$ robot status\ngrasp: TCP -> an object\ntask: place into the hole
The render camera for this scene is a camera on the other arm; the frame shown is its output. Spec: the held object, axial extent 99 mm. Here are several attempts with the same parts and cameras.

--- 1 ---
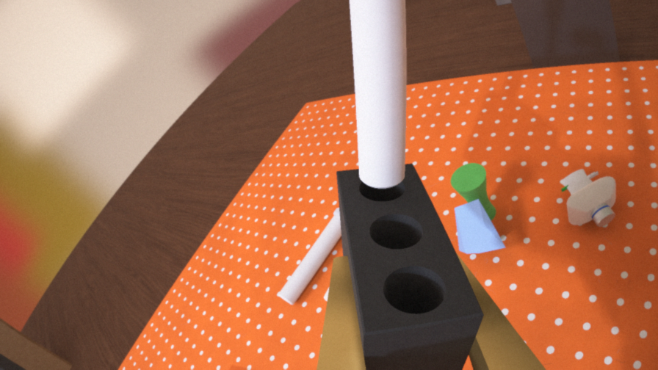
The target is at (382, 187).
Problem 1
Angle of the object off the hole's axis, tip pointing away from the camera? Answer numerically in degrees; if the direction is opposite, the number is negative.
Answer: 0
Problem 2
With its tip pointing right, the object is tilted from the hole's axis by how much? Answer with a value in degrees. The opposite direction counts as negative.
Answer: 0
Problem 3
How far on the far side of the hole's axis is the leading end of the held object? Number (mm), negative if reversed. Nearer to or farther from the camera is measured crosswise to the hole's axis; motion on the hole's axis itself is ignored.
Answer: 0.0
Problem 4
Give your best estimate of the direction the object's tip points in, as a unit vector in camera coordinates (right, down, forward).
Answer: [0.08, 0.83, 0.55]

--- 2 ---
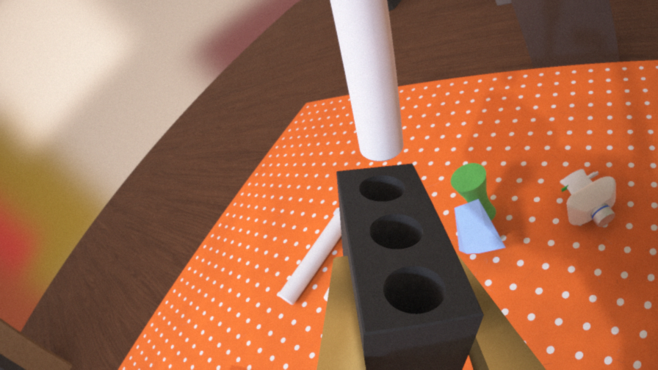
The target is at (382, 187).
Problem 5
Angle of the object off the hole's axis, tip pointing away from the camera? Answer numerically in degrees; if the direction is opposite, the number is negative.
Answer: +11
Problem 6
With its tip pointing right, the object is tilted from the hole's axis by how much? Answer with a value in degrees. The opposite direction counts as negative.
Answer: +6
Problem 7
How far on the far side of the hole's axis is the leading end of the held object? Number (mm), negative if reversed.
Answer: +9.9
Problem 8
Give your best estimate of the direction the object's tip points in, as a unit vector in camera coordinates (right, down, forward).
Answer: [0.20, 0.71, 0.68]

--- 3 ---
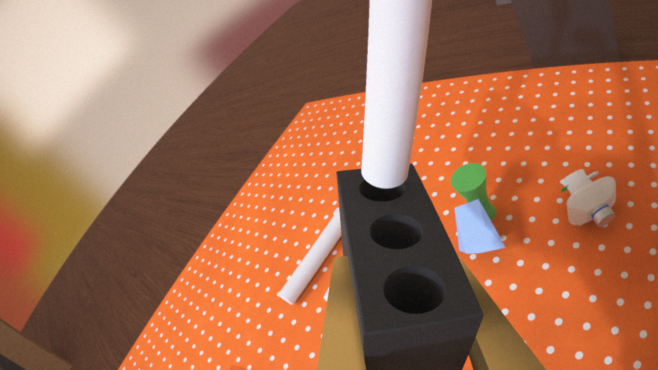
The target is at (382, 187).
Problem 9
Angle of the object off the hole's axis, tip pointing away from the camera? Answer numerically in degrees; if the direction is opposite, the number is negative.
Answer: +9
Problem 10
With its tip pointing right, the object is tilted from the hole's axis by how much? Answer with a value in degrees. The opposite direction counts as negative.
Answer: -5
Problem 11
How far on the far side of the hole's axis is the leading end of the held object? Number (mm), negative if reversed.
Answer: -1.5
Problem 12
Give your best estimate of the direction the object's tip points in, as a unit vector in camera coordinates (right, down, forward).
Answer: [0.01, 0.73, 0.68]

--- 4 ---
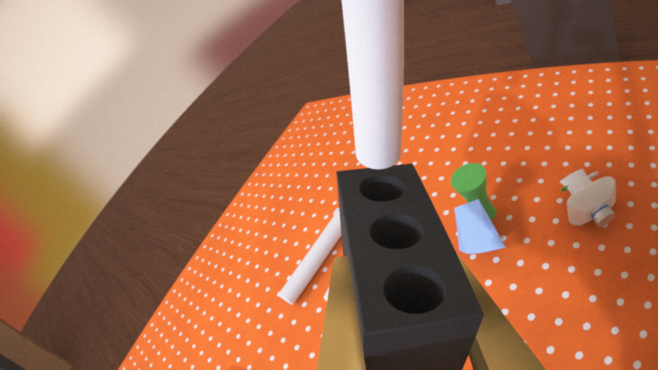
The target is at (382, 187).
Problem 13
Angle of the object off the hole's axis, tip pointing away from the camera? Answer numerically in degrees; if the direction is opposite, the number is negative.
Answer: +16
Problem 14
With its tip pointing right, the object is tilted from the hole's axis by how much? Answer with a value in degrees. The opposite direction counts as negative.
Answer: 0
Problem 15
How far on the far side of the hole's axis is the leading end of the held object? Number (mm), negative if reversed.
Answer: +4.6
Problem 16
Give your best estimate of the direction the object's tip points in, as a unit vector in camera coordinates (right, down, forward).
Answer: [0.11, 0.64, 0.76]

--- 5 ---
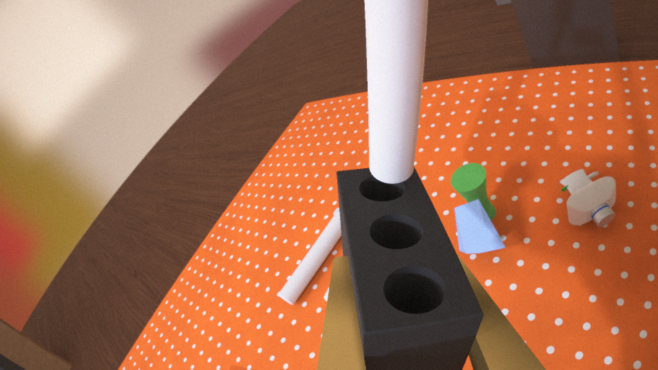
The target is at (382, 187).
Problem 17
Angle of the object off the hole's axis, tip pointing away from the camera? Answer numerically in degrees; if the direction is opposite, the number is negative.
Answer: +16
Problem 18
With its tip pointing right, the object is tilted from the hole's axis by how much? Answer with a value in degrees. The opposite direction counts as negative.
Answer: -1
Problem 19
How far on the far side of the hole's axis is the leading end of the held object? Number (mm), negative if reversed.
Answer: +4.9
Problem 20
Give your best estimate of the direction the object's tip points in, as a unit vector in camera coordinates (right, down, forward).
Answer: [0.09, 0.64, 0.77]

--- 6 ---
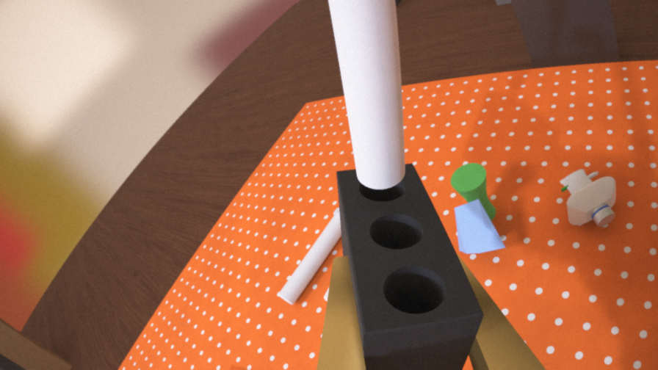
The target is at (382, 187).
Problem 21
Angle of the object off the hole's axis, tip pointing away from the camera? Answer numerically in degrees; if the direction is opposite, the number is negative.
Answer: +11
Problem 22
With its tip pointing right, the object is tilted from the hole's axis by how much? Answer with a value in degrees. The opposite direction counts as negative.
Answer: +3
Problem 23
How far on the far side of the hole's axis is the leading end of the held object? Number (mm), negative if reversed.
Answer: -6.1
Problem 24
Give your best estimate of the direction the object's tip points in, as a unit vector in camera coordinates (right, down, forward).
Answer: [0.16, 0.70, 0.69]
